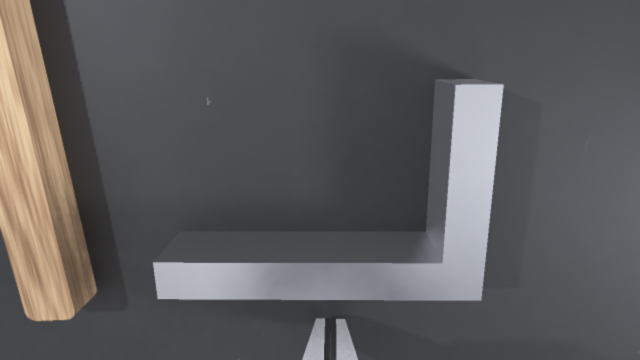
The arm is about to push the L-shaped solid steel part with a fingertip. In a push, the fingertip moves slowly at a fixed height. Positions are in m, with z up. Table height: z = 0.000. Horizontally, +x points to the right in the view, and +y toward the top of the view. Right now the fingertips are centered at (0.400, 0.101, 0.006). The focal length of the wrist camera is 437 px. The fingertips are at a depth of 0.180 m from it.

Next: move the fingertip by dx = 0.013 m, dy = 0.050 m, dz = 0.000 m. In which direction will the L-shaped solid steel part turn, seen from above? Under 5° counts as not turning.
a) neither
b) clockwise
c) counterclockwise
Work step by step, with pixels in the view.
The push goes from (330, 327) to (366, 214).
In the view, it goes mostly up.
The center of mass is at (364, 232). Projected to the push's height, it's at (363, 224).
The push's line passes through the center of mass.
Pushing up, through the center of mass, slides it with almost no turn.
Answer: a

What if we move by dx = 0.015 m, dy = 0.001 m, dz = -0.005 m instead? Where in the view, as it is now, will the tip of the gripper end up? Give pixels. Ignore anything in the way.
(365, 319)
